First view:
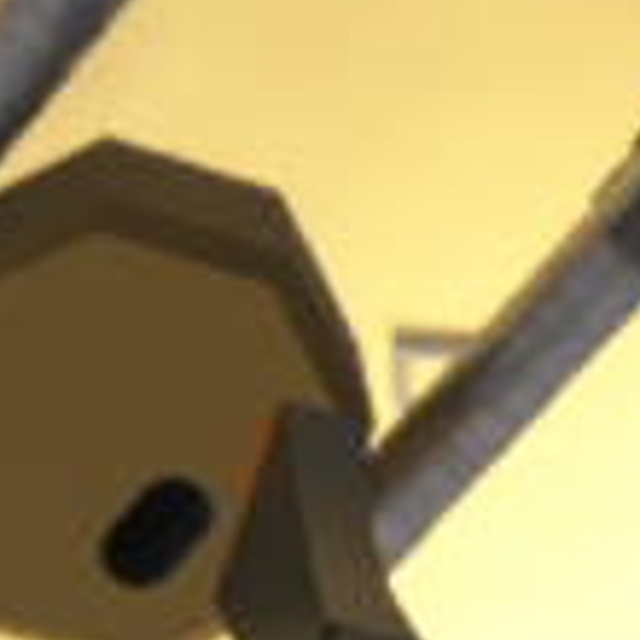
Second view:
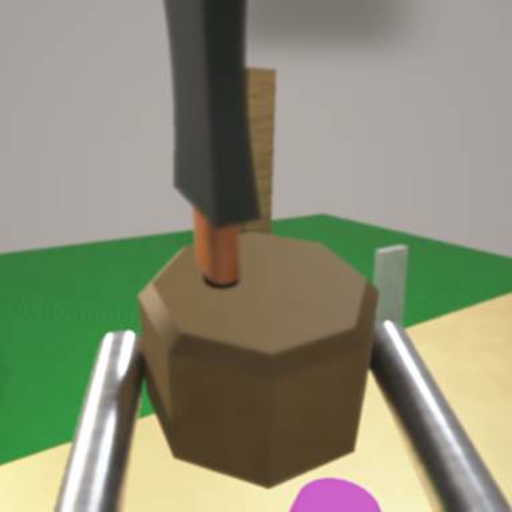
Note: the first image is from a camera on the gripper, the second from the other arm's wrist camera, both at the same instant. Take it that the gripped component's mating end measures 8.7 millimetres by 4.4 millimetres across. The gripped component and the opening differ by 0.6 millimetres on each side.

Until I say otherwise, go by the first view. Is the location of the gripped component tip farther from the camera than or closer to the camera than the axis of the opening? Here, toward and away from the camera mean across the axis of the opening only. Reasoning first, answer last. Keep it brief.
The first view: tip at (279, 455), opening at (156, 532)
The second view: tip at (217, 268), opening at (221, 271)
Let g be the gap along the axis, d the offset away from the first view's camera, and s the offset to the right in the first view
s ≈ 9.4 mm
In the first view it looks -6.0 mm out along the axis: 0.38 g + 0.92 d - 0.06 s = -6.0
In the second view it looks 0.4 mm out along the axis: 0.85 g + 0.39 d - 0.35 s = 0.4
Solving: g = 8.7 mm, d = -9.5 mm
So: closer
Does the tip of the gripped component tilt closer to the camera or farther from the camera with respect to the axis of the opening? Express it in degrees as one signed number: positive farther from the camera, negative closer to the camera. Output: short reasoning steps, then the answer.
If it were straight, the gripped component would be seen about 20° from end-on
It's seen about 22° from end-on
Its rear end leans 22 - 20 = 2° farther from the camera, so its tip points closer to the camera
So: -2
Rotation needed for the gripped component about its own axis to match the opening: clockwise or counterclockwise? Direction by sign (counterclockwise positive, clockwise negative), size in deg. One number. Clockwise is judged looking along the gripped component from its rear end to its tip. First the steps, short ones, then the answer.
Across its tip, its midline runs from (252, 447) to (306, 463)
Matched to the opening, that would run from (257, 438) to (300, 472)
So it's rolled about 22° counterclockwise
So: -22
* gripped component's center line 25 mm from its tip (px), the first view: (305, 601)
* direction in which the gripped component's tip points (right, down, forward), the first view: [-0.10, -0.38, 0.92]
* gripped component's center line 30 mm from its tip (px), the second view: (204, 47)
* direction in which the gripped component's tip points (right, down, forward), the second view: [0.04, 0.92, 0.39]
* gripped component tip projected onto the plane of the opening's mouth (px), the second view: (218, 320)
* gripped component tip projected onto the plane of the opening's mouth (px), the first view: (275, 415)
